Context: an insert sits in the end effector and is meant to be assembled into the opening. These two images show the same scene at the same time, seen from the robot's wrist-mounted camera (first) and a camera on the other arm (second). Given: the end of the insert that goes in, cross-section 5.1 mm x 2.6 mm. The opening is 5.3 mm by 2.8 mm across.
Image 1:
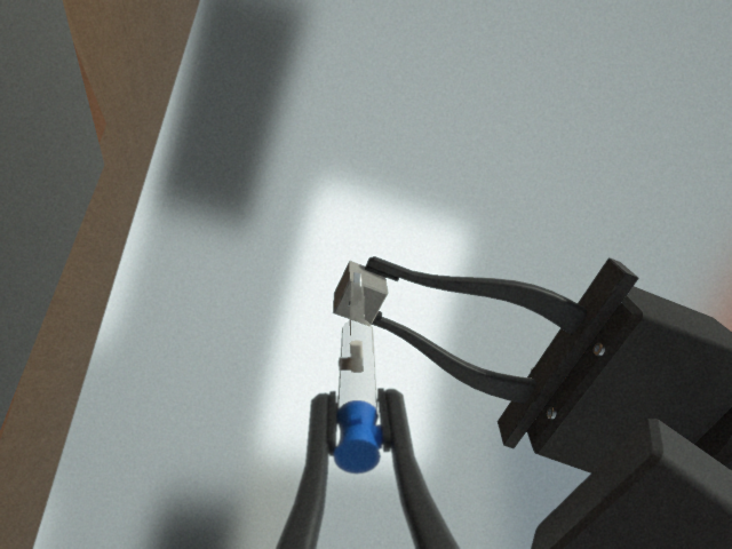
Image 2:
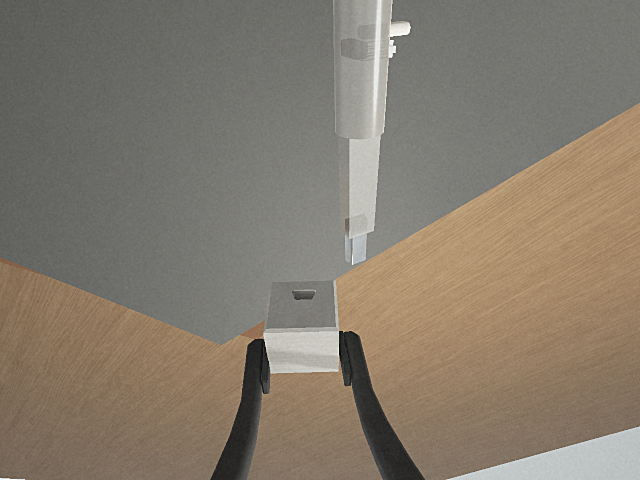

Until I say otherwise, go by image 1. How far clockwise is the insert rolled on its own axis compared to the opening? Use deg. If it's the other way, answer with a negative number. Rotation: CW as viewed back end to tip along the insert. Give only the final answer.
-26

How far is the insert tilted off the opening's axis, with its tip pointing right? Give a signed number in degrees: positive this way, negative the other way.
2

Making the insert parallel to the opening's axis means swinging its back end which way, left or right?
Right

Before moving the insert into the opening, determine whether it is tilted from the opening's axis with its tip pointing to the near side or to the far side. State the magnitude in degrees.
0 degrees

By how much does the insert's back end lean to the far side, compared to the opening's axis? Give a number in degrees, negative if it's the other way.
0

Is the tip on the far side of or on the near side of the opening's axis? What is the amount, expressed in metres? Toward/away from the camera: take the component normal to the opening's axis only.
Near side, 0.013 m
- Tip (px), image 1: (357, 278)
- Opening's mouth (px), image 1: (354, 301)
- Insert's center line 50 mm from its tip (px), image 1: (357, 378)
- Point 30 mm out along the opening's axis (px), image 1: (356, 351)
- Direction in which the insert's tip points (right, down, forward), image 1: [-0.03, -0.48, 0.88]
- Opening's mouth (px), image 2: (303, 294)
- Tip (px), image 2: (356, 259)
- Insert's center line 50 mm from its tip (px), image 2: (362, 12)
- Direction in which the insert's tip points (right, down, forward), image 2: [0.03, 0.80, 0.60]
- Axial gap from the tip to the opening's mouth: 0.007 m
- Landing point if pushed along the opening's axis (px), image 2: (355, 280)
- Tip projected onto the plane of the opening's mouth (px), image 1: (357, 269)
